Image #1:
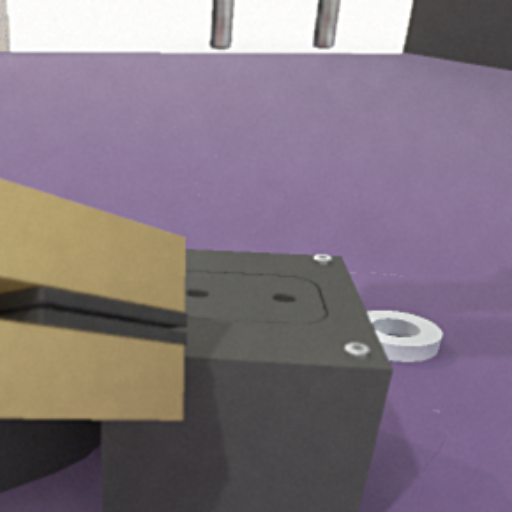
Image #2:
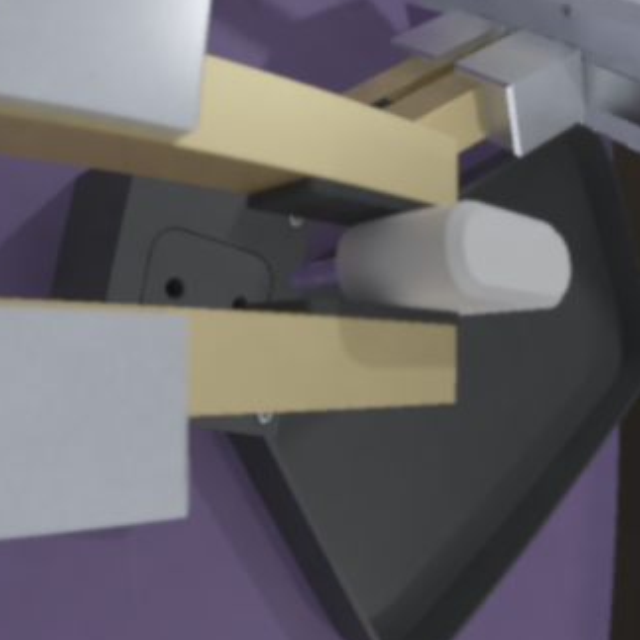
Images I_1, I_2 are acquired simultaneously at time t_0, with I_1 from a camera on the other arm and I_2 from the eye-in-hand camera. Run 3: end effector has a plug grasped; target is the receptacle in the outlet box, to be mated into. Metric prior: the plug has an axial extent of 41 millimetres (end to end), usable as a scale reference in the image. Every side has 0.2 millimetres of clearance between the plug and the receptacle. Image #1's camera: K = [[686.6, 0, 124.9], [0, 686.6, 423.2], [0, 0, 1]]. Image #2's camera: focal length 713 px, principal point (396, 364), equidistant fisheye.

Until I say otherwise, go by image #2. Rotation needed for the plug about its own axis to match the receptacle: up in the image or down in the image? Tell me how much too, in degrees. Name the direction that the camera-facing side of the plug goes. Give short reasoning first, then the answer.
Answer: Across its tip, its midline runs from (337, 271) to (337, 293)
Matched to the receptacle, that would run from (338, 272) to (335, 293)
So it's rolled about 10° down in the image
Answer: Up, 10°
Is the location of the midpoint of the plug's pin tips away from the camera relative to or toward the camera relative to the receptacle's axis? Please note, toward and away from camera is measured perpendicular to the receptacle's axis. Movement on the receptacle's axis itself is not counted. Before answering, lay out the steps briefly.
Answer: Image #2: tip at (337, 282), receptacle at (209, 298)
Image #1: tip at (271, 48), receptacle at (240, 295)
Let g be the gap along the axis, d the offset away from image #2's camera, and s the offset downward in image #2
s ≈ -0.2 mm
In image #2 it looks 24.0 mm out along the axis: 0.52 g + 0.86 d = 24.0
In image #1 it looks 44.7 mm out along the axis: 0.93 g - 0.14 d + 0.33 s = 44.7
Solving: g = 48.0 mm, d = -1.1 mm
Answer: Toward
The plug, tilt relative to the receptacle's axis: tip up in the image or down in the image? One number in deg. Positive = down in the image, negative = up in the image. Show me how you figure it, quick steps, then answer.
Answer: Tip at (337, 282)
30 mm back along its center line: (464, 264)
If it were straight, that would be at (463, 270)
The difference has a component of 6.3 px up in the image
At about 6.3 px/mm, that's 6.3 / 6.3 = 1.0 mm
Its back end leans asin(1.0 / 30) = 2° that way, so its tip points down in the image
Answer: 2
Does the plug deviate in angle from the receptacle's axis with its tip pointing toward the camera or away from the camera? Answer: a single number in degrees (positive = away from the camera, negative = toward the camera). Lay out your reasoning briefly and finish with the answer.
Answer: Tip at (337, 282)
30 mm back along its center line: (464, 264)
If it were straight, that would be at (463, 270)
The difference has a component of 2.1 px away from the camera
At about 3.91 px/mm, that's 2.1 / 3.91 = 0.5 mm
Its back end leans asin(0.5 / 30) = 1° that way, so its tip points toward the camera
Answer: -1
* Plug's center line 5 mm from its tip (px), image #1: (274, 17)
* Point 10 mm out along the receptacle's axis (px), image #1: (245, 250)
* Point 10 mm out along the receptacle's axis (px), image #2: (231, 295)
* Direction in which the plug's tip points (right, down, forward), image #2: [-0.73, 0.02, 0.69]
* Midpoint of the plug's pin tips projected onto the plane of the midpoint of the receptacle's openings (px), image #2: (205, 297)
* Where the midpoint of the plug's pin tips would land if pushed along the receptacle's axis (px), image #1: (244, 295)
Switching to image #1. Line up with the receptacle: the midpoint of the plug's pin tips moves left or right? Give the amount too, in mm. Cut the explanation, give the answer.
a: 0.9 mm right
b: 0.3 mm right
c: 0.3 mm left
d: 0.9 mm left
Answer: d
